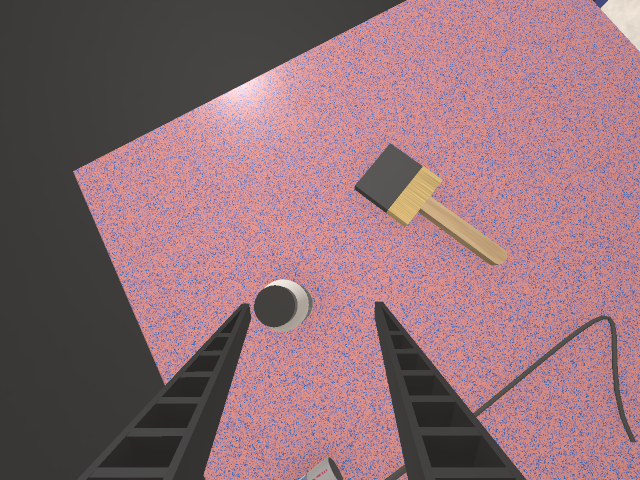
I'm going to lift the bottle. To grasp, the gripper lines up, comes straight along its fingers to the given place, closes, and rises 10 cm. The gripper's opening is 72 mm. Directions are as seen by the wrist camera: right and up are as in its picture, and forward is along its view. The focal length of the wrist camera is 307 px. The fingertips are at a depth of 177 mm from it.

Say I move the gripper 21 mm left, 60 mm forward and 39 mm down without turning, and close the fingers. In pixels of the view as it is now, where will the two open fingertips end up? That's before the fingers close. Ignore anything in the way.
[241, 342] and [333, 341]

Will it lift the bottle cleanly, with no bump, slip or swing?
No

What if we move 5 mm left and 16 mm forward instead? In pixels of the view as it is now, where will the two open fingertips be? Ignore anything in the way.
[248, 305] and [361, 303]

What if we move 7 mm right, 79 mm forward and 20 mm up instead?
[279, 265] and [365, 264]

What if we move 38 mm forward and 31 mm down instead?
[262, 342] and [364, 341]

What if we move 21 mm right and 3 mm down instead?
[287, 316] and [411, 315]
